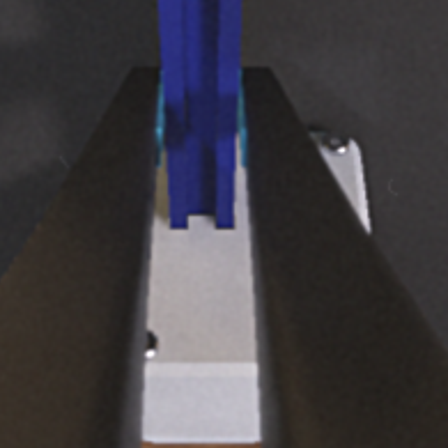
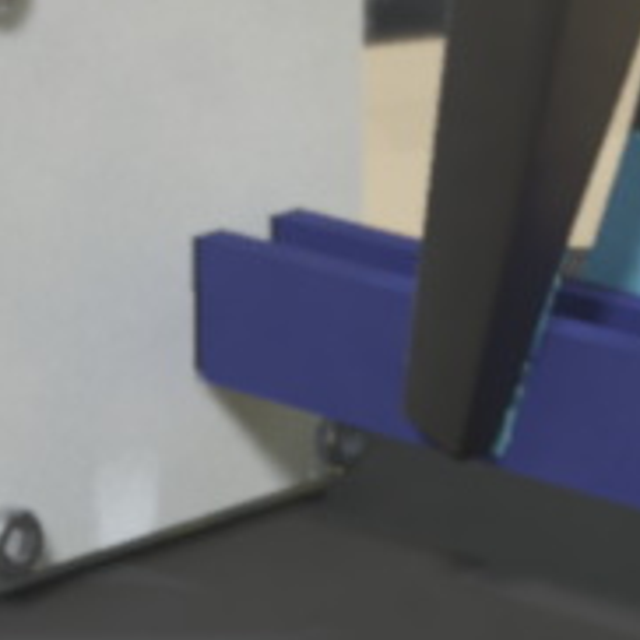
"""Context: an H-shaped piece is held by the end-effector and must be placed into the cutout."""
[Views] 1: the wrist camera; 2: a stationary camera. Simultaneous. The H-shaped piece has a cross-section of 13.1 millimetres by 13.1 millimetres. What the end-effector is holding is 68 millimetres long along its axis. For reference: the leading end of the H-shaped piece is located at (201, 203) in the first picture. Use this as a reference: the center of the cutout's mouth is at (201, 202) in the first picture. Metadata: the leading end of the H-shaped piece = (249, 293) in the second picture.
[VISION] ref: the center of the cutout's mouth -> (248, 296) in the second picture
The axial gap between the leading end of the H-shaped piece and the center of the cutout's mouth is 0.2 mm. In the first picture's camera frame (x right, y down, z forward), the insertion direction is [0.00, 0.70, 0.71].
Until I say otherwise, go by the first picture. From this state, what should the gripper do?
It's lined up and straight, so guide it straight in.
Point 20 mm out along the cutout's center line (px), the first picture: (201, 142)
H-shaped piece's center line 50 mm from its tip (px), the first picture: (200, 30)
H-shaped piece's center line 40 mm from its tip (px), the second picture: (587, 385)
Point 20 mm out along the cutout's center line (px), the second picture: (412, 340)
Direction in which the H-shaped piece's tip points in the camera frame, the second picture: [-0.74, -0.25, 0.62]
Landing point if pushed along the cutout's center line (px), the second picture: (248, 293)
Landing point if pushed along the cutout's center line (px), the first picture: (201, 203)
